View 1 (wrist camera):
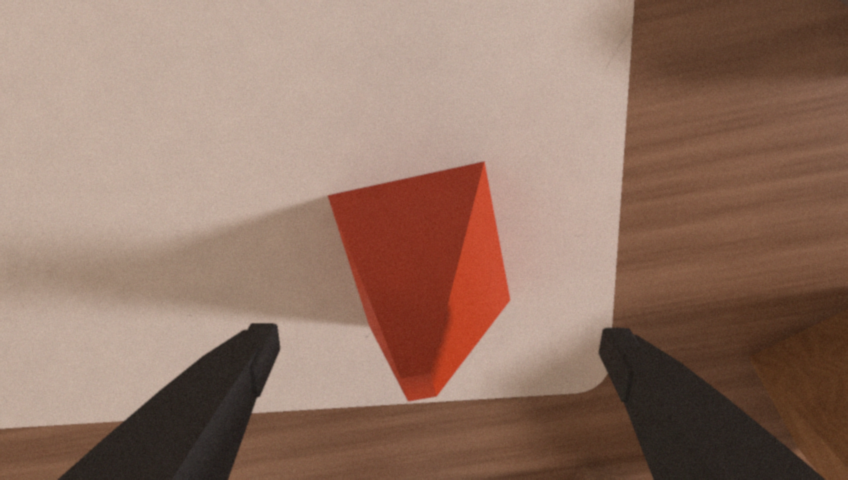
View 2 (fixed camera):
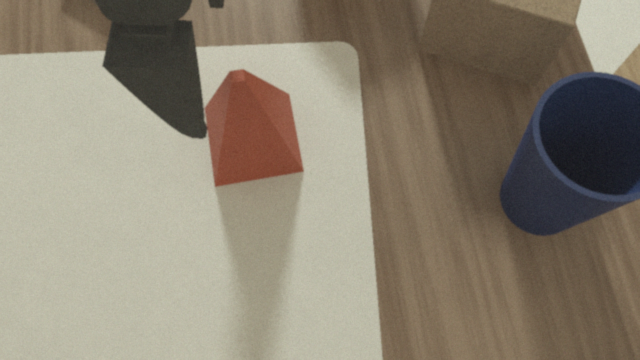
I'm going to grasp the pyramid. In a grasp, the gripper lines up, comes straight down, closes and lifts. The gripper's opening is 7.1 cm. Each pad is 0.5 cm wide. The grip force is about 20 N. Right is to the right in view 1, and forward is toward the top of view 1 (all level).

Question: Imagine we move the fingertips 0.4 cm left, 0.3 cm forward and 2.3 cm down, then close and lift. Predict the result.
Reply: The fingers miss it, and close on air.

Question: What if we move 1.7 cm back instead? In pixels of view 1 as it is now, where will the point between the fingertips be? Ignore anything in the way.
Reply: [438, 398]
